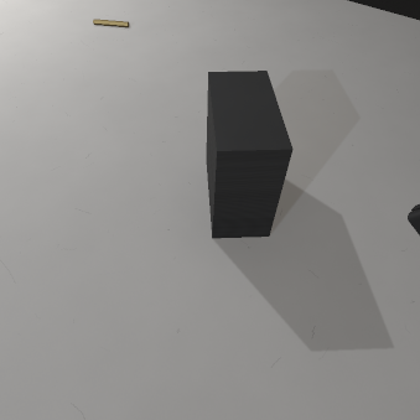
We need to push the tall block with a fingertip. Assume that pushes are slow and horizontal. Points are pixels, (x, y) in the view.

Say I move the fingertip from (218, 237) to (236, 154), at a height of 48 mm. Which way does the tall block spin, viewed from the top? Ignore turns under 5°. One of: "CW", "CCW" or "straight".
straight
